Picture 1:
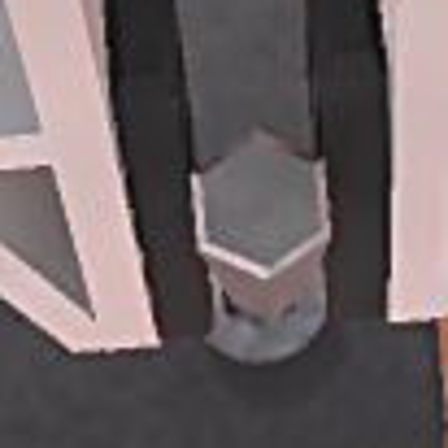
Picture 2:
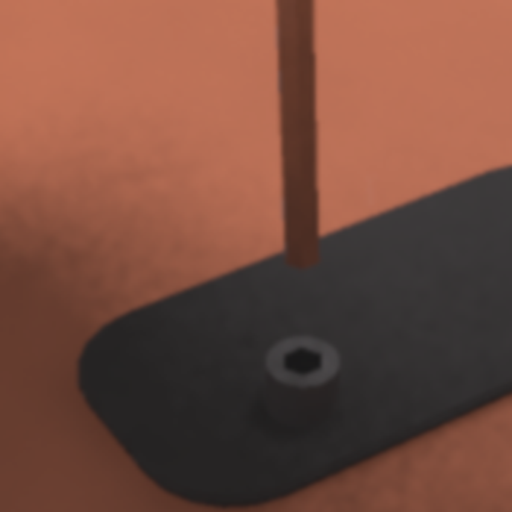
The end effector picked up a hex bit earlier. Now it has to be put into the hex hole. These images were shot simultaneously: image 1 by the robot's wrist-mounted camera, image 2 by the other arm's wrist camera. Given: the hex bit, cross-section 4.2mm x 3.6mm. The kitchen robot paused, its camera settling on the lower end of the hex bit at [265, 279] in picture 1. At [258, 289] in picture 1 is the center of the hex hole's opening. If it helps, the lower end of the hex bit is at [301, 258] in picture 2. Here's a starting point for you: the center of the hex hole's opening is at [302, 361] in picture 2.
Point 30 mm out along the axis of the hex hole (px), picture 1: [250, 234]
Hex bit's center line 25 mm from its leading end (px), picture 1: [264, 257]
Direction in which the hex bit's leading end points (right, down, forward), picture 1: [0.14, 0.03, 0.99]
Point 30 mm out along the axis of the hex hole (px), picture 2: [308, 137]
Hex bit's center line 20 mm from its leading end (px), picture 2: [297, 105]
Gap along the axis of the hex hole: 15.0 mm
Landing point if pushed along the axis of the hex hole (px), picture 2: [299, 366]
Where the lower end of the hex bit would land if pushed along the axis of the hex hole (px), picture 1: [268, 302]
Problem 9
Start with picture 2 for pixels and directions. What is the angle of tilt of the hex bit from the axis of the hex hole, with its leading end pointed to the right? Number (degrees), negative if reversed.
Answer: 2
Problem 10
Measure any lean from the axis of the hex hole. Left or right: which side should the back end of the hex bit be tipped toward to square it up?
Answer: Right
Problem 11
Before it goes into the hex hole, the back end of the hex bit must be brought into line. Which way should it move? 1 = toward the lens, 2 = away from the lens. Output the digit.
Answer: 2
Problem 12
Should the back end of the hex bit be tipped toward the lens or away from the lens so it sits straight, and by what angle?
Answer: Away from the lens, 2°
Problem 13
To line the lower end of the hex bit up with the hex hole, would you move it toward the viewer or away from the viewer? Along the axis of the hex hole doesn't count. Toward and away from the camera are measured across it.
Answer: Away
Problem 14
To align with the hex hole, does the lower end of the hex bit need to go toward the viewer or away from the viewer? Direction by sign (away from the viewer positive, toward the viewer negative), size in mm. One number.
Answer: 0.8
